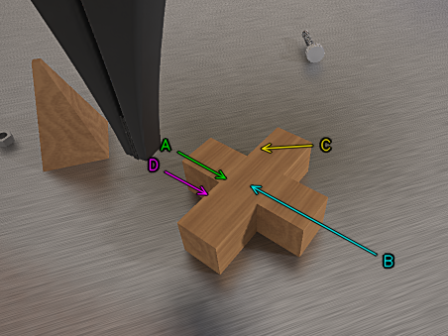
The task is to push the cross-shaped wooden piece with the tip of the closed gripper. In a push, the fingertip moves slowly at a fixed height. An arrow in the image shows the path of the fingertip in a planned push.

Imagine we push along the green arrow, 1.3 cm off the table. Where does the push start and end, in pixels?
From (178, 152) to (225, 178)

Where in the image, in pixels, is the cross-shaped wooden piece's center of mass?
(251, 193)

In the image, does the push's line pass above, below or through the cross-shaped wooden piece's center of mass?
Through it

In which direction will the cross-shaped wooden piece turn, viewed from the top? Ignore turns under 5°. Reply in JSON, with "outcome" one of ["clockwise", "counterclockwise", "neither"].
{"outcome": "neither"}
